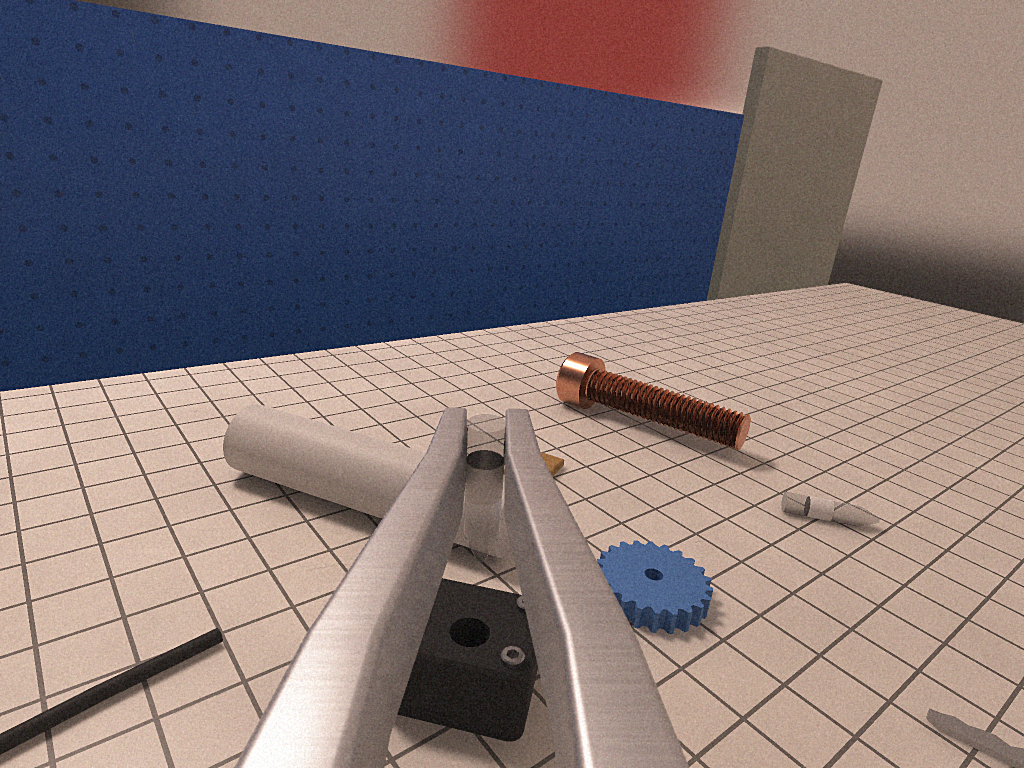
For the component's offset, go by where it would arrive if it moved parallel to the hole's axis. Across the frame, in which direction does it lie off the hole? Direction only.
right
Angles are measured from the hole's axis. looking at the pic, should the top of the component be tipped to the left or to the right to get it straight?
right
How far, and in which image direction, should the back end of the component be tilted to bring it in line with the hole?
2° to the right
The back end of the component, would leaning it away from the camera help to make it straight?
Yes
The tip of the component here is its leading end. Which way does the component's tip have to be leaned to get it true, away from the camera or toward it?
Toward
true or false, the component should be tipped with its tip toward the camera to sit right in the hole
true
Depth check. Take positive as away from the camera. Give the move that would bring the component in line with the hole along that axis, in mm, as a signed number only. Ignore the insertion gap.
-1.2
